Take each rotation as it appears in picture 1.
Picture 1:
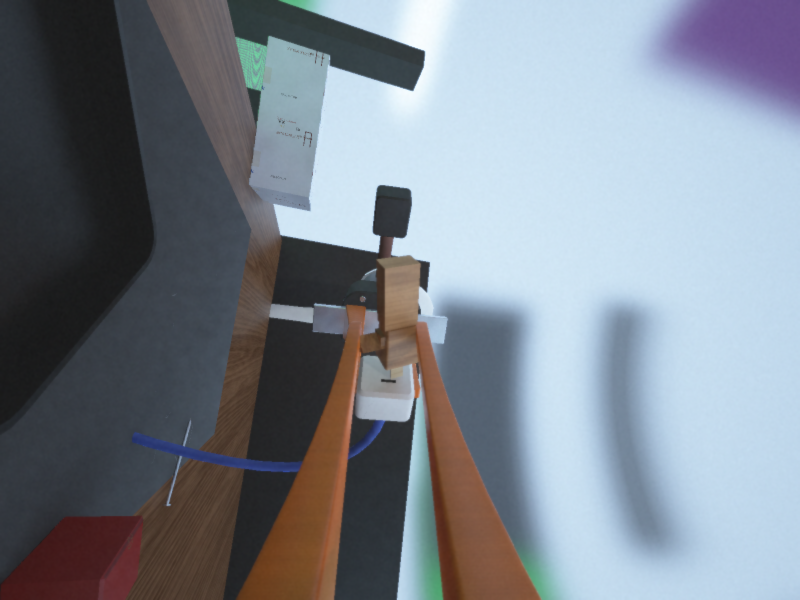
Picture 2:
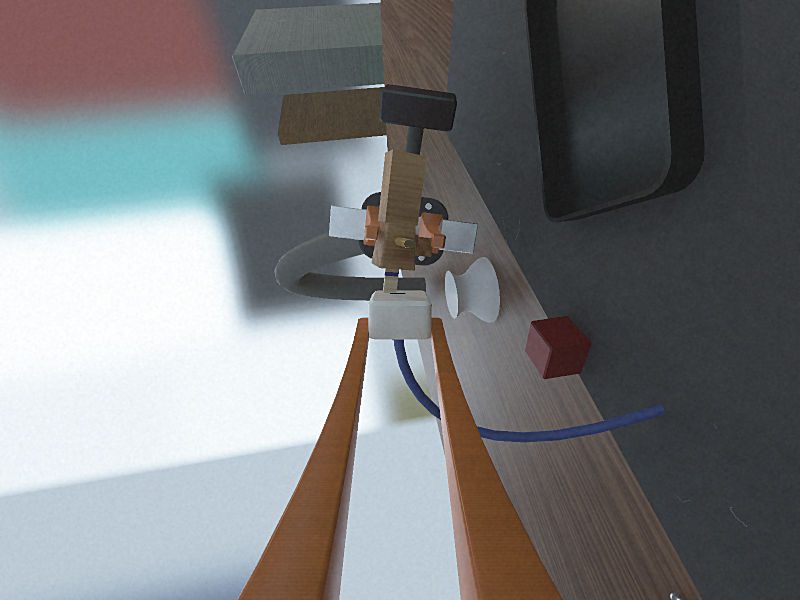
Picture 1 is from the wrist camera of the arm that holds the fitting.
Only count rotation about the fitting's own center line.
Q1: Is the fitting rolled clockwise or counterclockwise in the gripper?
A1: counterclockwise
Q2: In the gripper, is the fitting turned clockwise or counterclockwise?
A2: counterclockwise
